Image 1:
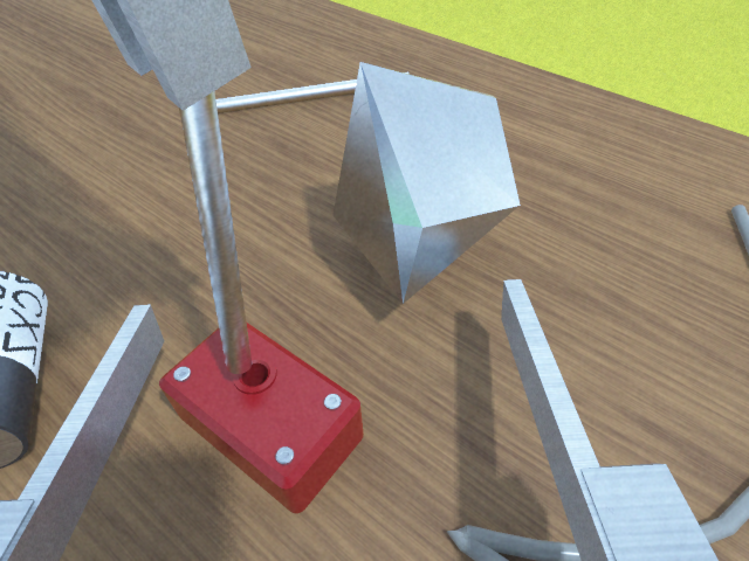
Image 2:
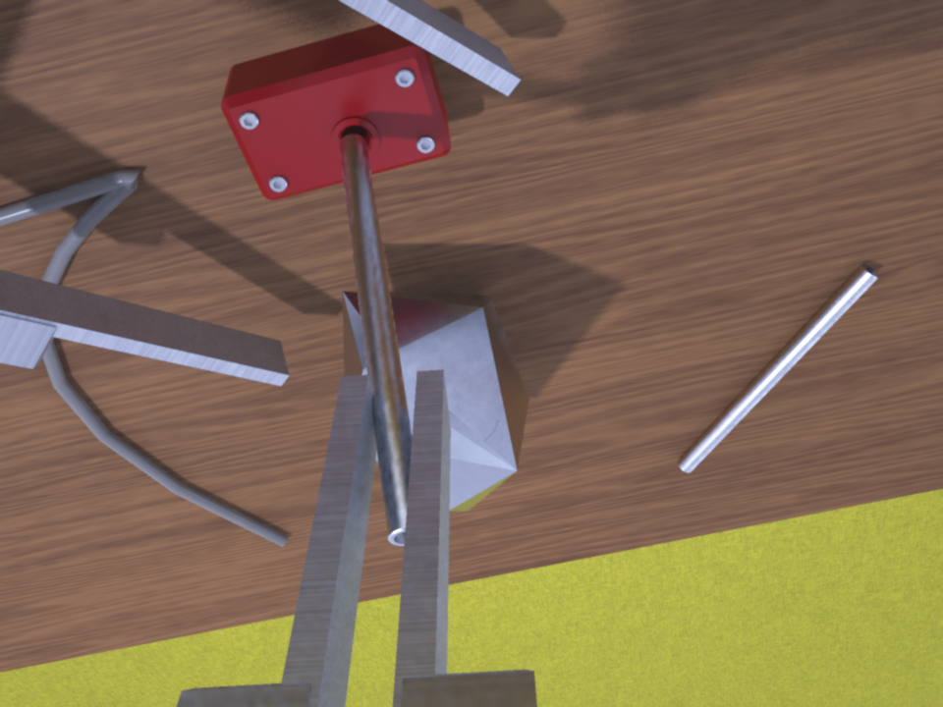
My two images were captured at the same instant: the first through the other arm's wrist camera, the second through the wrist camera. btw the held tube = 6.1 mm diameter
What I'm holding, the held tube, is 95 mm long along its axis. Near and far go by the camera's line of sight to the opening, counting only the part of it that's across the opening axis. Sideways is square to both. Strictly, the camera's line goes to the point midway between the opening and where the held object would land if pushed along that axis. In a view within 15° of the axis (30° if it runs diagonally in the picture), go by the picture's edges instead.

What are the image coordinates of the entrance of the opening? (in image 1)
x=254, y=373

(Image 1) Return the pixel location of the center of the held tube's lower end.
x=239, y=364

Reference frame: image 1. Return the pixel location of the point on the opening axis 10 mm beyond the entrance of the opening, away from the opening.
x=246, y=351

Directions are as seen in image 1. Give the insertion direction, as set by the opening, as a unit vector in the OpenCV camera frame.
[0.03, 0.65, 0.76]

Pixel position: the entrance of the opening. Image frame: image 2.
x=355, y=140

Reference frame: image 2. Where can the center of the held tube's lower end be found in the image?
x=353, y=145

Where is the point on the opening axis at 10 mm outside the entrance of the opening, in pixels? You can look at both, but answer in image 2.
x=355, y=162

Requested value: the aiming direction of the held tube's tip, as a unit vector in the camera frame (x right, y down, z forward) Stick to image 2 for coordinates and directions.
[-0.17, -0.78, 0.60]

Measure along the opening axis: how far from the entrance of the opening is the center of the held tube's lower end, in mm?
7.2 mm

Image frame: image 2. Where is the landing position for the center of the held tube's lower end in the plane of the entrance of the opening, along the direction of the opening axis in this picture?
x=353, y=129

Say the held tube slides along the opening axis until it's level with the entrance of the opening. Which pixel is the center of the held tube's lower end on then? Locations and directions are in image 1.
x=245, y=379

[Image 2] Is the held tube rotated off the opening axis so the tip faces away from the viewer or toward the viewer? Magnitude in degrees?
Toward, 9 degrees

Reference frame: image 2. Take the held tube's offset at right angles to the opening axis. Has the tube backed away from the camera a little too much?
No

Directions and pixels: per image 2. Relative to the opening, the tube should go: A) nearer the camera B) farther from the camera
B
